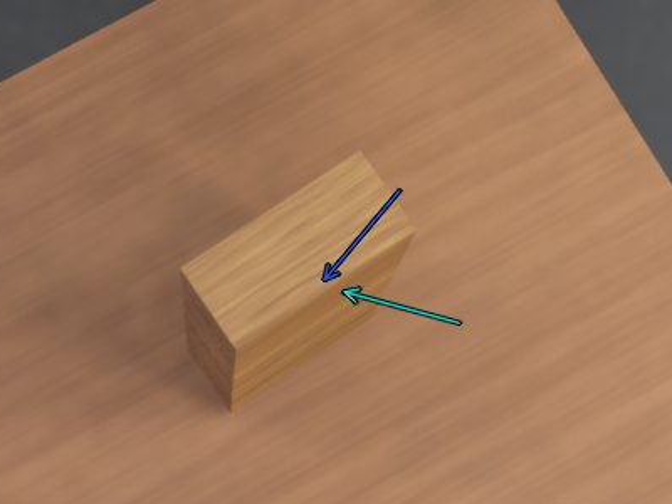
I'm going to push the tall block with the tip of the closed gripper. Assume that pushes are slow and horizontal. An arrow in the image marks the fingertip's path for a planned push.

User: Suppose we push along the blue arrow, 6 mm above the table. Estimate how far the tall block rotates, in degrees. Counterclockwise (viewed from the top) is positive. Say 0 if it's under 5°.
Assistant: 0
